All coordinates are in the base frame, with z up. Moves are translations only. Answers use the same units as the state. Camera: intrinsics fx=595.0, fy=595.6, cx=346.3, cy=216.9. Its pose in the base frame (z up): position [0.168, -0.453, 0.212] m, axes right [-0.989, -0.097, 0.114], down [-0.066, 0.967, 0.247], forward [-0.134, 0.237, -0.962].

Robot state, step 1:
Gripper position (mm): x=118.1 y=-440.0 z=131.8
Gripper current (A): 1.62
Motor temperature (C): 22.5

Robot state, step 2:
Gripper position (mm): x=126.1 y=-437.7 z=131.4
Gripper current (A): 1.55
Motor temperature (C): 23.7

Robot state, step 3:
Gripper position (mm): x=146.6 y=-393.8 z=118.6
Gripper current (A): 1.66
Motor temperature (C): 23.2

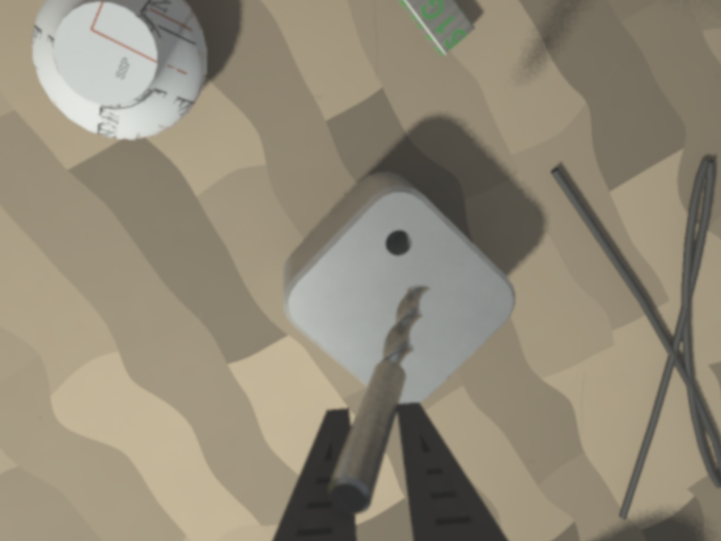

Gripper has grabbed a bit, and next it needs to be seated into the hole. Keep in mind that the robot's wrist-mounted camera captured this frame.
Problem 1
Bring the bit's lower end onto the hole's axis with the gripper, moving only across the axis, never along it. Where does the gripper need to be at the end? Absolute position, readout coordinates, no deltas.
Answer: x=143.6 y=-394.7 z=118.6
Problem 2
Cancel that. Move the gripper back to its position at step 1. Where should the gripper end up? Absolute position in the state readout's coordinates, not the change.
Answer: x=118.1 y=-440.0 z=131.8
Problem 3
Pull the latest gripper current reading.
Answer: 1.66 A
